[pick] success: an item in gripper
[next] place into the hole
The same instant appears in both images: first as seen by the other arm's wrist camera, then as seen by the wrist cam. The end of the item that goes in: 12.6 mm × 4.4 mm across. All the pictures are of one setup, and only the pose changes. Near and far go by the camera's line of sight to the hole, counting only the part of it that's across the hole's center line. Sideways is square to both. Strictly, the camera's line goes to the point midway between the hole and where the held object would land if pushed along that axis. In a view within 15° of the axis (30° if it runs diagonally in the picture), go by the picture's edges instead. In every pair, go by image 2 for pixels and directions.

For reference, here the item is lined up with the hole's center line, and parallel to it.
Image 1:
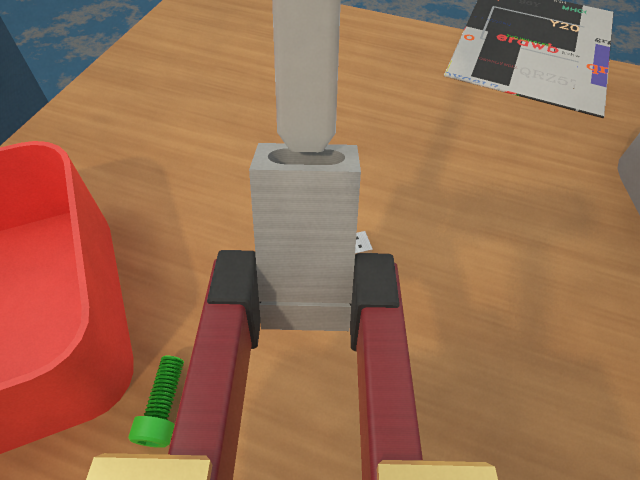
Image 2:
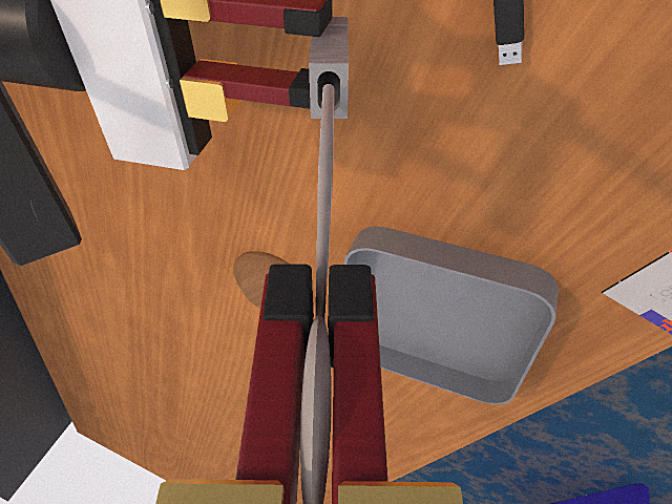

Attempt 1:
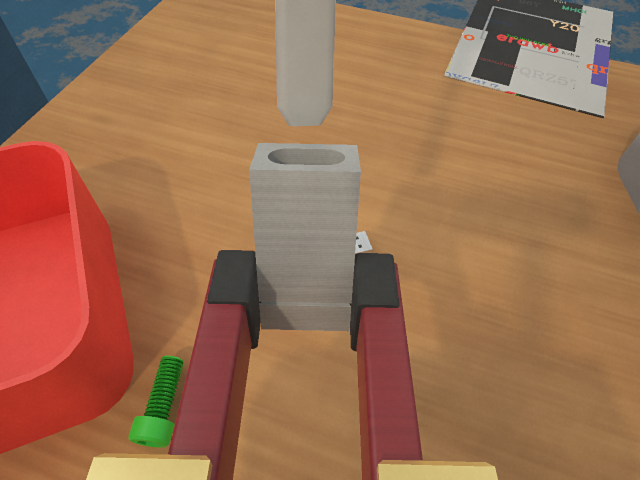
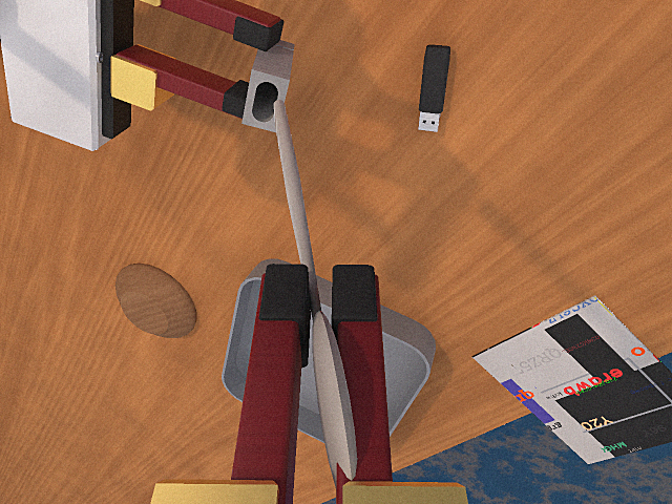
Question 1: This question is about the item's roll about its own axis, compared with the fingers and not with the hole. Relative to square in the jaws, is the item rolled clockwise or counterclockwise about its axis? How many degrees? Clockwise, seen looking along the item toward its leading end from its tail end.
0°
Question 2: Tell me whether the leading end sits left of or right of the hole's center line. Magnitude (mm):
right, 6.0 mm
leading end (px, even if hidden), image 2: (279, 110)
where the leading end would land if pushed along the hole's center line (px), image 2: (279, 105)

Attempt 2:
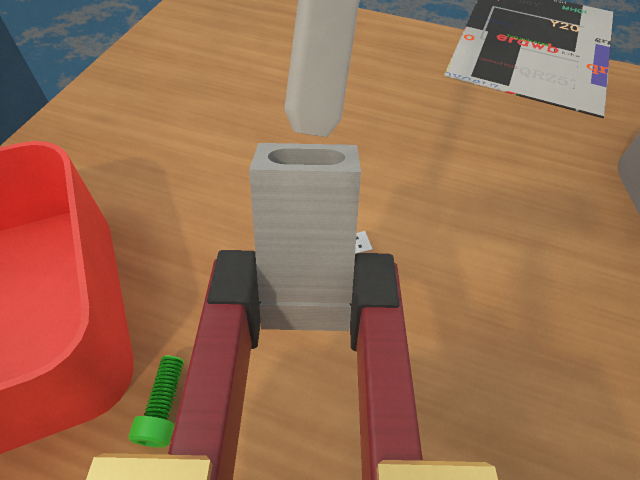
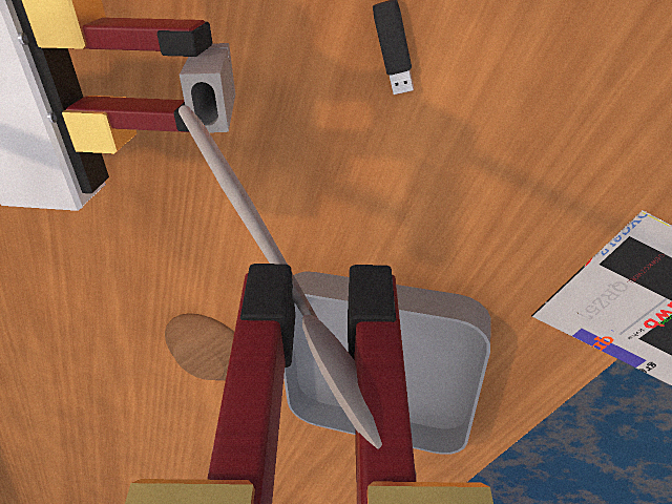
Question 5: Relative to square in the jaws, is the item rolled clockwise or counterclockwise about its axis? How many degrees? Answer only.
counterclockwise, 27°
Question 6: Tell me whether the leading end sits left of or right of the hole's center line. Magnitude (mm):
left, 4.2 mm
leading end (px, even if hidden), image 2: (188, 114)
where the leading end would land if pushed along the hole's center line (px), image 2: (191, 107)

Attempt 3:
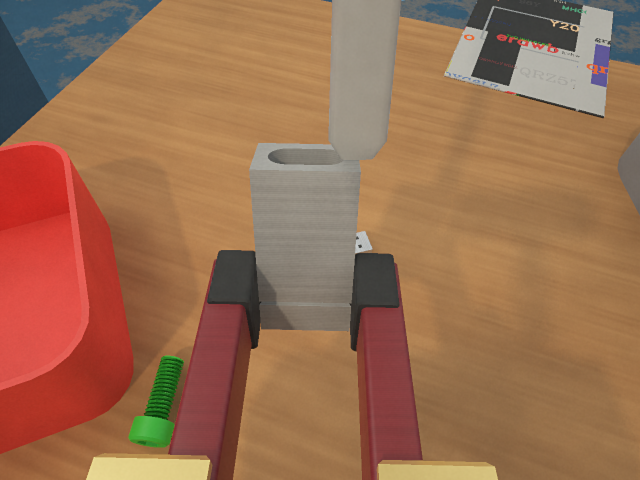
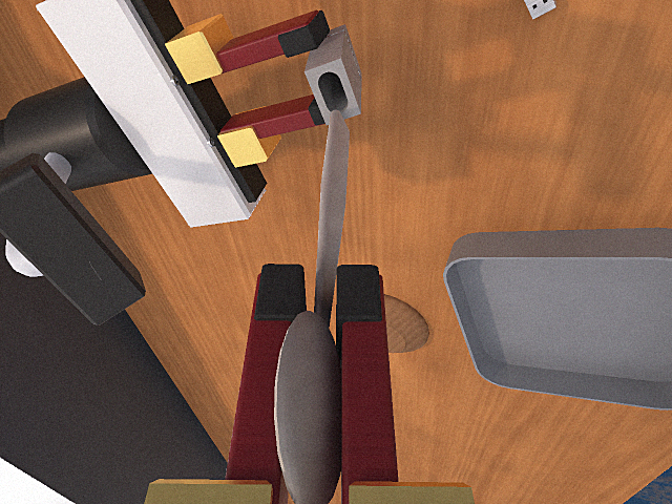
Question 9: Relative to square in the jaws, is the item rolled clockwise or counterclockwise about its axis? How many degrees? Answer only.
counterclockwise, 25°
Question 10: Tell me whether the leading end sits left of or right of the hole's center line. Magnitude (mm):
right, 4.1 mm
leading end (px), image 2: (340, 119)
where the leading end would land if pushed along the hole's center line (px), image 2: (340, 119)
